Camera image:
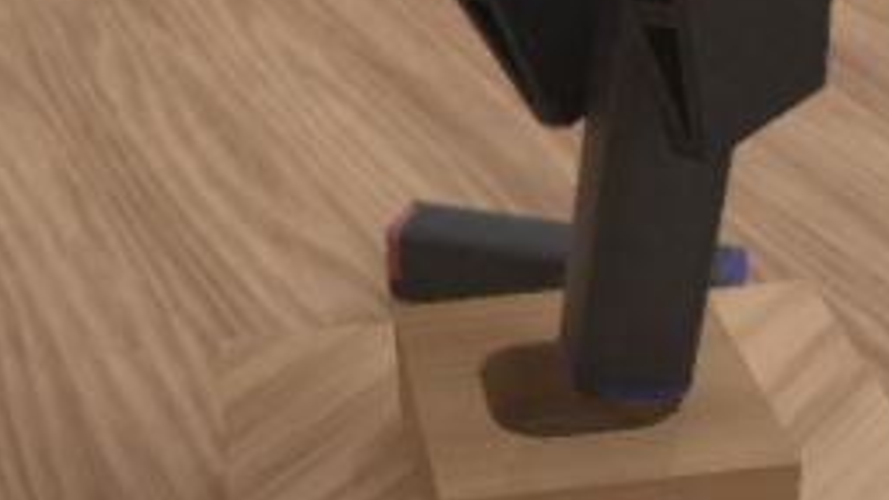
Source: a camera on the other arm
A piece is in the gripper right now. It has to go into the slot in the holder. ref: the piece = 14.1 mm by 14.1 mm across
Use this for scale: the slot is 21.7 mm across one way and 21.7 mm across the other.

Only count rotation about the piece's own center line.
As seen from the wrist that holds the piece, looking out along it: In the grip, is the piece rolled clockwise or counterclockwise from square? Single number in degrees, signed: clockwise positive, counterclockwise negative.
+21
